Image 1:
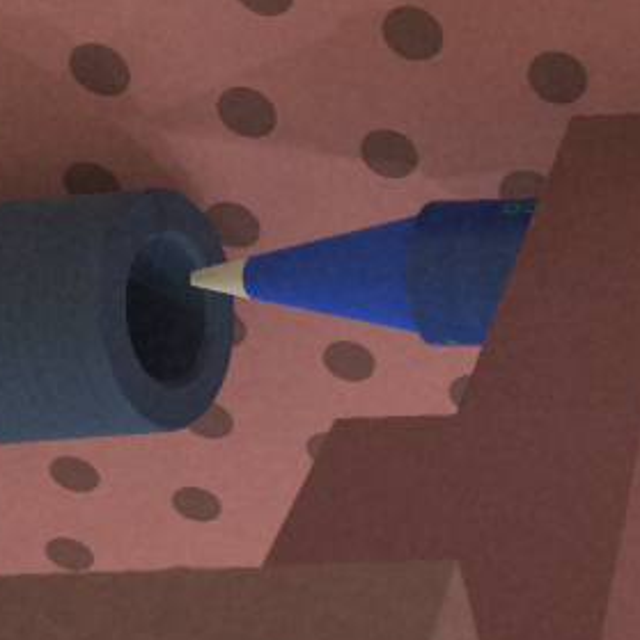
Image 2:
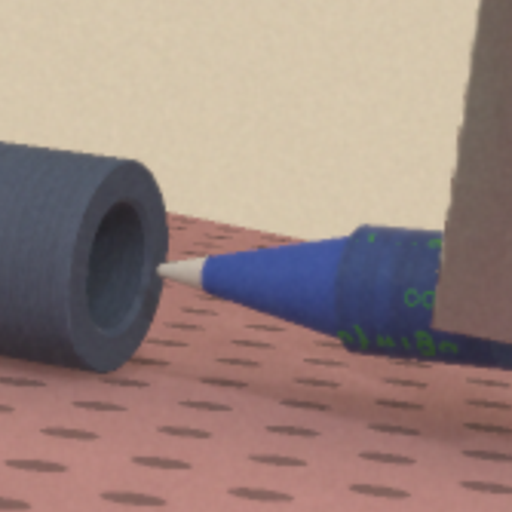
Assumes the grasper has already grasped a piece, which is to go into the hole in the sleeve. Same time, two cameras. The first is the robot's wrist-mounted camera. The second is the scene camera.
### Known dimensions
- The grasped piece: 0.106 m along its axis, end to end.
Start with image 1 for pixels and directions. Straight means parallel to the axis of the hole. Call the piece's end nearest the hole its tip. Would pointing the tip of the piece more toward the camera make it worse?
No
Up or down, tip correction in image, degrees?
Down 3°
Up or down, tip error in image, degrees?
Up 3°
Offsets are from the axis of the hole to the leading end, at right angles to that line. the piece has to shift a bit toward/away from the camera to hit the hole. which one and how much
away, 2.4 mm
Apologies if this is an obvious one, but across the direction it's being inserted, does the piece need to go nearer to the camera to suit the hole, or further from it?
further
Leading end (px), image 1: (194, 278)
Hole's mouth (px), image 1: (173, 308)
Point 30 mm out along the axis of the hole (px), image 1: (403, 290)
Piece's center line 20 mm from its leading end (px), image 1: (347, 275)
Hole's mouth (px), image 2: (120, 266)
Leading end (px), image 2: (161, 270)
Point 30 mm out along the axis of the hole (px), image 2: (312, 297)
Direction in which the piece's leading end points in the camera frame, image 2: [-0.87, -0.06, 0.48]
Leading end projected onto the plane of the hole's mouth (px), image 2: (134, 265)
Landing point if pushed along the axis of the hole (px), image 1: (160, 281)
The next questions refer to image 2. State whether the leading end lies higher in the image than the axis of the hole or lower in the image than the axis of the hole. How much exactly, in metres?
0.0005 m higher
